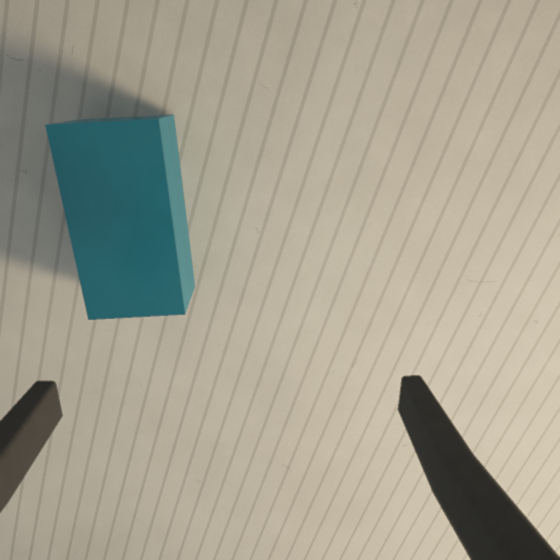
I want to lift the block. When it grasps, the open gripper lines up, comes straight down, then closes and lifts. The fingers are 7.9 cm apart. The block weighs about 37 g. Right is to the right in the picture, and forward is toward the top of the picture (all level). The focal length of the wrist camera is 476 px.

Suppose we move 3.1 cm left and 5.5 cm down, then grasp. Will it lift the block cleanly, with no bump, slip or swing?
Yes

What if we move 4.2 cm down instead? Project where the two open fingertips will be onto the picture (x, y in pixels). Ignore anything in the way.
(113, 318) and (364, 315)
